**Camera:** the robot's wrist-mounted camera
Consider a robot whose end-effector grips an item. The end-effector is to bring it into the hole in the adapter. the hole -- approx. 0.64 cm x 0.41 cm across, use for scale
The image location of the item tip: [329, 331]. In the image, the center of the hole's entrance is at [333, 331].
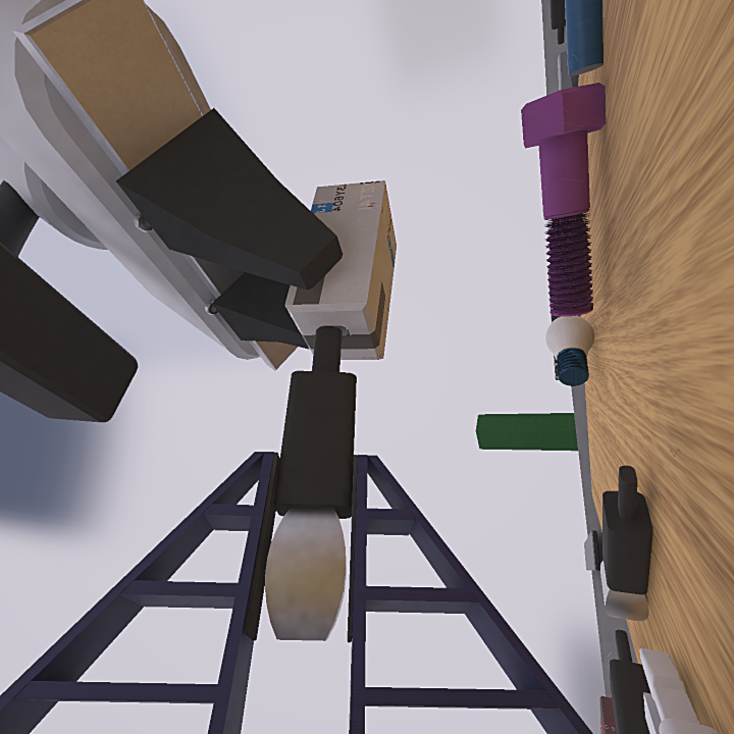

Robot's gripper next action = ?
Swing the item's back end 5° left and 4° farther from the camera, pivoting on its tip. Roll it 13° counterclockwise, as seen from its back end. Move the item 1.0 mm right. Then slide it straight in.

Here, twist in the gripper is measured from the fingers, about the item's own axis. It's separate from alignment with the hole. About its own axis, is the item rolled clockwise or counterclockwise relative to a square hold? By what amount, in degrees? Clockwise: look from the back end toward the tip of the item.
0°

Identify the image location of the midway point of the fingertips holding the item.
[317, 461]

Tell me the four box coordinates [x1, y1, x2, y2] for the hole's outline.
[319, 326, 348, 337]

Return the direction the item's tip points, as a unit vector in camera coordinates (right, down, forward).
[0.02, -0.84, 0.54]

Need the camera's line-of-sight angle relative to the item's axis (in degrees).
53

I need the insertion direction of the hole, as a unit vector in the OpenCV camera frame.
[0.12, -0.86, 0.49]

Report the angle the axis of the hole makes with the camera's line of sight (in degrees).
56

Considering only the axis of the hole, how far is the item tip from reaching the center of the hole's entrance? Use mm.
0.4 mm

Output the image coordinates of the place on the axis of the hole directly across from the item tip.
[333, 333]

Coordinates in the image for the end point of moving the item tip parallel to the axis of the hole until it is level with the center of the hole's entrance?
[329, 330]
